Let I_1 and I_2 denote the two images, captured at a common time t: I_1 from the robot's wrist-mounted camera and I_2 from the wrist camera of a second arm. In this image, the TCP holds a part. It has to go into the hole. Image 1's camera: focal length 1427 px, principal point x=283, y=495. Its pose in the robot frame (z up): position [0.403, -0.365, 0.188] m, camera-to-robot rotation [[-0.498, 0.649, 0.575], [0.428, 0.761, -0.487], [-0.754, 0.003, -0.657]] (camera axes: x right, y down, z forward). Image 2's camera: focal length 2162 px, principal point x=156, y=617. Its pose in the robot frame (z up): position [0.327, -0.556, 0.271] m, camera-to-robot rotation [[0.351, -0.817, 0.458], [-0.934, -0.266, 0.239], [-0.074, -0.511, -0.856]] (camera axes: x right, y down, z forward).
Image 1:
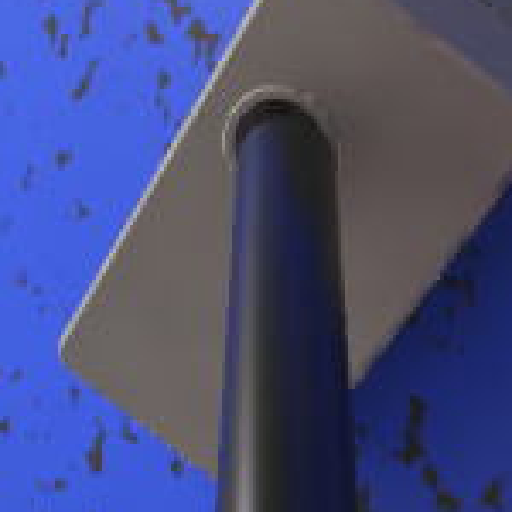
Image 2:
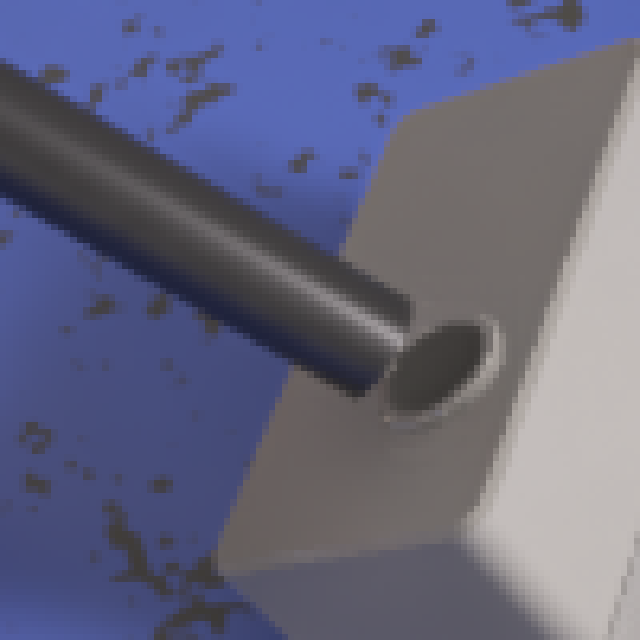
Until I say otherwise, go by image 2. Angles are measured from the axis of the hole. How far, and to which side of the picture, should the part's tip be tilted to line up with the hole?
17° to the left
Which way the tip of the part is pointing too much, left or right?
It points too much to the right.
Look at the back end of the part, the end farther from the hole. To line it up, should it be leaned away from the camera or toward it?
Toward it
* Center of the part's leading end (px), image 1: x=286, y=164
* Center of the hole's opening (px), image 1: x=279, y=148
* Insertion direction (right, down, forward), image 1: [0.34, -0.46, 0.82]
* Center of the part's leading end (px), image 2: x=380, y=348
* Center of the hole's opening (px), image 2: x=434, y=367
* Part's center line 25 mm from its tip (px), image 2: x=216, y=253
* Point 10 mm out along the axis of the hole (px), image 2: x=391, y=318
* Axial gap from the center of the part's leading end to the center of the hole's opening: 7 mm
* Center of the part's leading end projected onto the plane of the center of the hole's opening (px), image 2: x=410, y=382
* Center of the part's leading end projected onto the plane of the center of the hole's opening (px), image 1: x=301, y=151
